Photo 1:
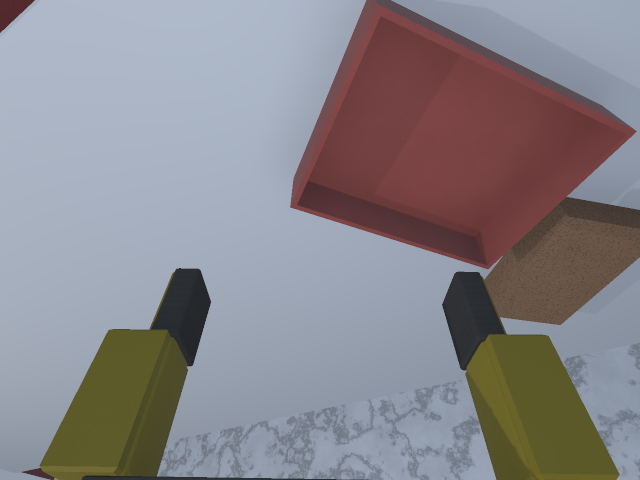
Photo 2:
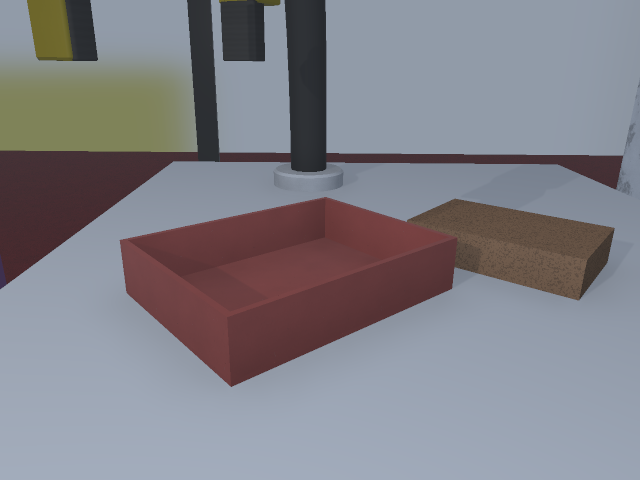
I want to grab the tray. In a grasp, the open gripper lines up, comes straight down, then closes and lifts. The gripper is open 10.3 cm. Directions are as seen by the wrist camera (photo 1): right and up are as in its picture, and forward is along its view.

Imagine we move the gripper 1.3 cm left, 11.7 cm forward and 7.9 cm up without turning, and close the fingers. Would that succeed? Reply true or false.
true

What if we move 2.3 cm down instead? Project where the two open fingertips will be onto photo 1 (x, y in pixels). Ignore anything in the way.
(206, 339) and (447, 342)

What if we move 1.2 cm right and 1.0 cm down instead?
(234, 310) and (475, 313)

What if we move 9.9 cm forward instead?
(251, 268) and (397, 269)

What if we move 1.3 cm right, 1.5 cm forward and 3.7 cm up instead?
(245, 204) and (464, 206)
